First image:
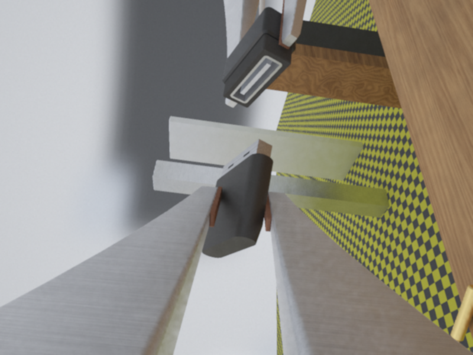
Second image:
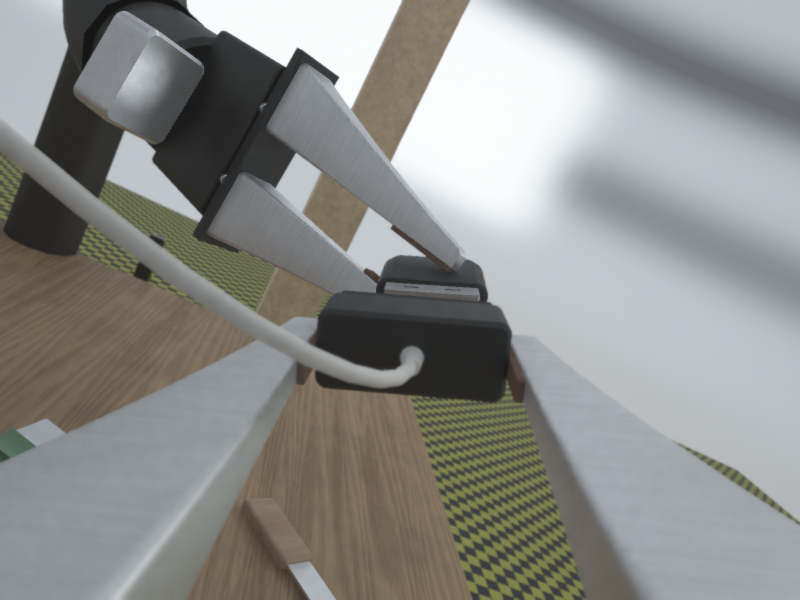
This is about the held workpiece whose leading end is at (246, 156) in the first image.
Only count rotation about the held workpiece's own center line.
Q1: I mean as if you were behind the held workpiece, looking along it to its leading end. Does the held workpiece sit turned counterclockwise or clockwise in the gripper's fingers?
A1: clockwise
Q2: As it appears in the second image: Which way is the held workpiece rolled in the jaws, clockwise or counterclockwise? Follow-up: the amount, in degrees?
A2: counterclockwise, 29°
